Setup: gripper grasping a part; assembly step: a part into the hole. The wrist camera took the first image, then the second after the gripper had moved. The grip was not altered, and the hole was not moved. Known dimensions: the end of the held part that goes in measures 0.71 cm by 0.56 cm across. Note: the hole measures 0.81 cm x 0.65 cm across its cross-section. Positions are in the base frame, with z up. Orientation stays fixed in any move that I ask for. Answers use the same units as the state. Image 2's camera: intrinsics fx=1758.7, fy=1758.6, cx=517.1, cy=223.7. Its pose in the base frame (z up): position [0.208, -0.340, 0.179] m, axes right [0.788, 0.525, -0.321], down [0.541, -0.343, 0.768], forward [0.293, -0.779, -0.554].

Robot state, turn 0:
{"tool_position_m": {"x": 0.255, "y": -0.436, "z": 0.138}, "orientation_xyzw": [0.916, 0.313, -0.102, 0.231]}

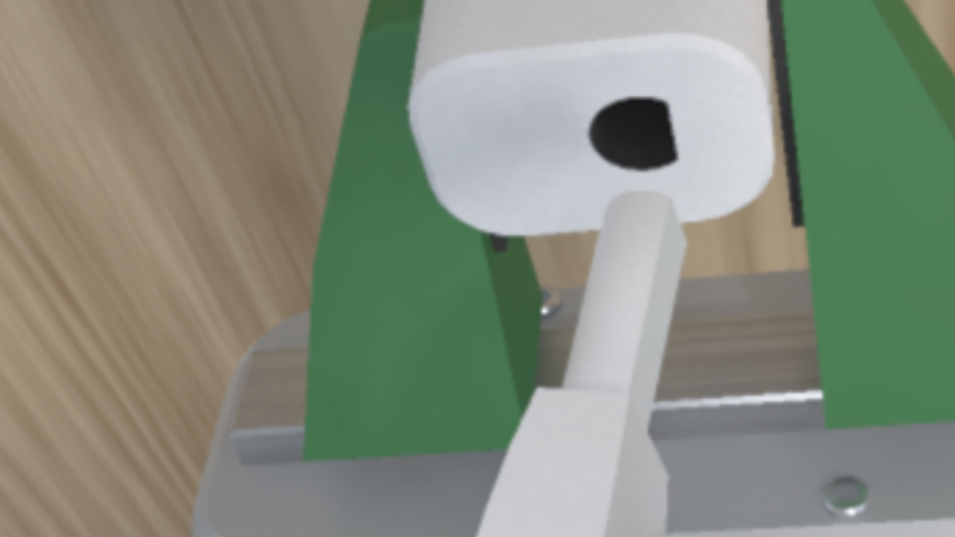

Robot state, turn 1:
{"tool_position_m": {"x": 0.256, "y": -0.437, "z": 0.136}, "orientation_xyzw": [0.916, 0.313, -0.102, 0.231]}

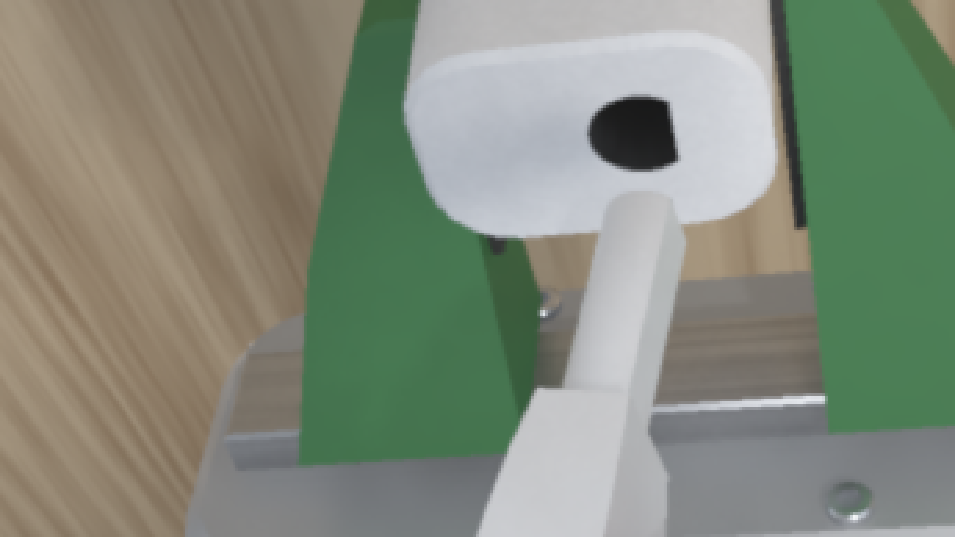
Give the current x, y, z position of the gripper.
{"x": 0.256, "y": -0.437, "z": 0.136}
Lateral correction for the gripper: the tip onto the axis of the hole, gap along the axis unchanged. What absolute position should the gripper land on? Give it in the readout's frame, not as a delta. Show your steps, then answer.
Now at {"x": 0.256, "y": -0.437, "z": 0.136}
Move by {"x": 0.000, "y": -0.001, "z": 0.000}
x: 0.256 + 0.000 = 0.256
y: -0.437 - 0.001 = -0.438
z: 0.136 + 0.000 = 0.136
Answer: {"x": 0.256, "y": -0.438, "z": 0.136}
